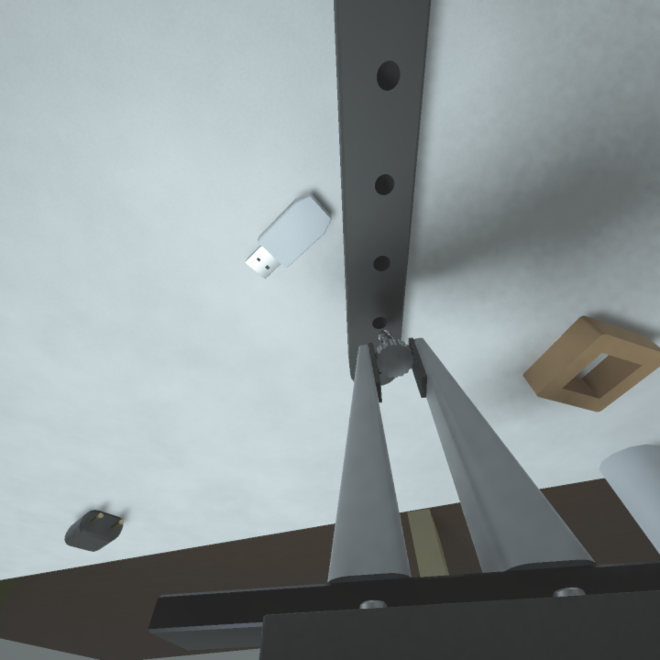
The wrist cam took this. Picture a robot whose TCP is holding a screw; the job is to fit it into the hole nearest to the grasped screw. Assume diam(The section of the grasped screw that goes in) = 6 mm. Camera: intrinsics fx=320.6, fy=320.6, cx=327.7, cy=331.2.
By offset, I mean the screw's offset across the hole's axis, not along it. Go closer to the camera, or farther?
Closer.
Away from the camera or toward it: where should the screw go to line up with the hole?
Toward it
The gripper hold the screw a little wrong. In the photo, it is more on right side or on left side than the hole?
Right side
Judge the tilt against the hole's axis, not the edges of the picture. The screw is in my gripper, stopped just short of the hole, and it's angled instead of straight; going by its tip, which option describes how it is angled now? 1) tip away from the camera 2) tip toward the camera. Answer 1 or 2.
1
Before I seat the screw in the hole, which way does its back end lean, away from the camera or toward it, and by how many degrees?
Toward the camera, by 16 degrees.
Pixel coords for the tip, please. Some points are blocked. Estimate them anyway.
[384, 335]
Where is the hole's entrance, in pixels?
[379, 323]
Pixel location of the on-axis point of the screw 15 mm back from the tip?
[390, 348]
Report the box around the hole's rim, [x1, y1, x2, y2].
[372, 317, 387, 329]
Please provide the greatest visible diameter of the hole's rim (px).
15 px
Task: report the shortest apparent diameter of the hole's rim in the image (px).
12 px
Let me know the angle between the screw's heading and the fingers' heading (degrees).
16 degrees
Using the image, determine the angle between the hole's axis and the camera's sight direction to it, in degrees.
37 degrees
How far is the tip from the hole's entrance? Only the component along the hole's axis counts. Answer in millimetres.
8.8 mm
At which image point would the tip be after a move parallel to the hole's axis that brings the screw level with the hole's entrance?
[382, 324]
